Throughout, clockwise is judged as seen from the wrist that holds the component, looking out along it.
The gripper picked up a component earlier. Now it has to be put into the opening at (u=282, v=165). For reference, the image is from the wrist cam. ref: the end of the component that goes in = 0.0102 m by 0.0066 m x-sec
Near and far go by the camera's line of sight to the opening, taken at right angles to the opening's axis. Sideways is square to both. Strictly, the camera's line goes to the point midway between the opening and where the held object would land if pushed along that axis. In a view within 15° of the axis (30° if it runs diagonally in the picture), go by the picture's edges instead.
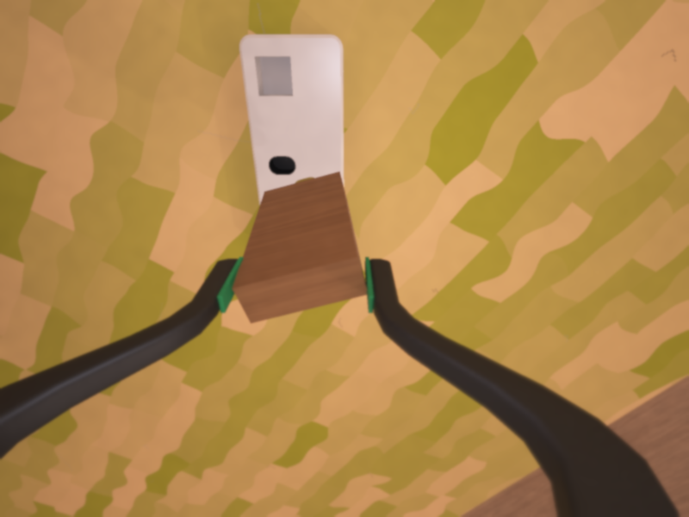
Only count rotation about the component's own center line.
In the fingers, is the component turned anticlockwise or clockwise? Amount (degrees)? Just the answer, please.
Anticlockwise, 14°
